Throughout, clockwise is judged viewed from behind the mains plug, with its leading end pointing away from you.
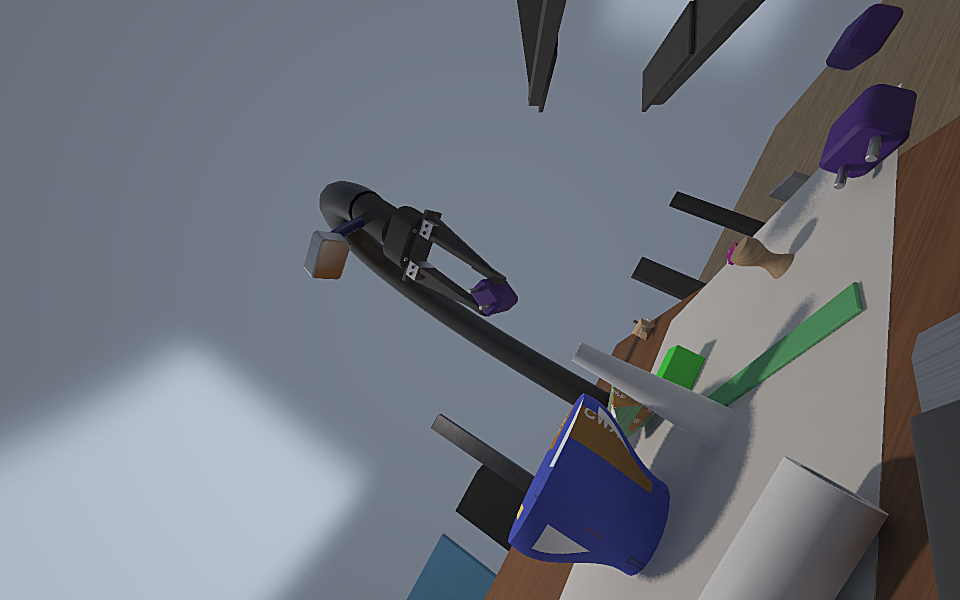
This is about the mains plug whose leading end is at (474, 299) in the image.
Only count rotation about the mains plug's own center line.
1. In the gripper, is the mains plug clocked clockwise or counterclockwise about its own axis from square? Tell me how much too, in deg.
23° counterclockwise
